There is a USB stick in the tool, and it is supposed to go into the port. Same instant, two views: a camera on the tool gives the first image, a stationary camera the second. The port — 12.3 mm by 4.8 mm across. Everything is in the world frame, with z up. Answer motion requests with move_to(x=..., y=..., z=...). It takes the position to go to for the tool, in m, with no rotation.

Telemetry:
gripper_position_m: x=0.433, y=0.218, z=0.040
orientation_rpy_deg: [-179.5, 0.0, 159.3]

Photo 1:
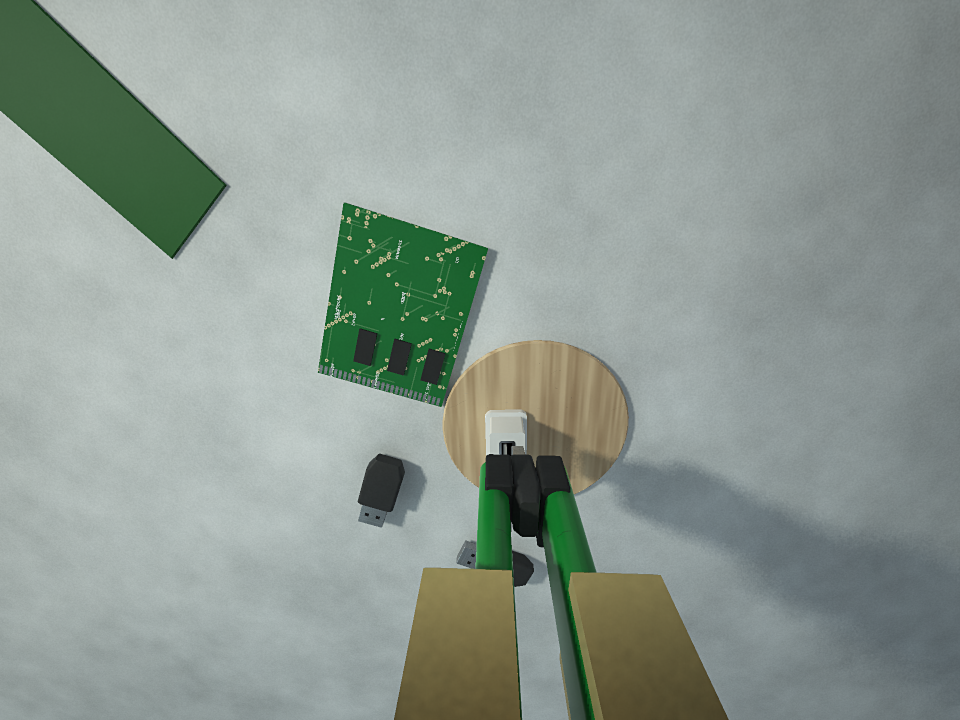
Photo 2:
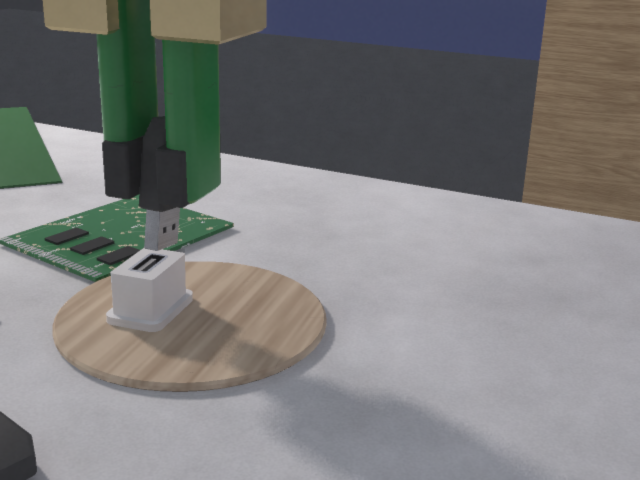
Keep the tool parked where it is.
move_to(x=0.433, y=0.218, z=0.040)
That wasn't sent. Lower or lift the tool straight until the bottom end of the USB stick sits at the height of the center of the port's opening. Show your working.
Now at x=0.433, y=0.218, z=0.040
Move by x=0.000, y=0.000, z=-0.005
x: 0.433 + 0.000 = 0.433
y: 0.218 + 0.000 = 0.218
z: 0.040 - 0.005 = 0.035
So: move_to(x=0.433, y=0.218, z=0.035)
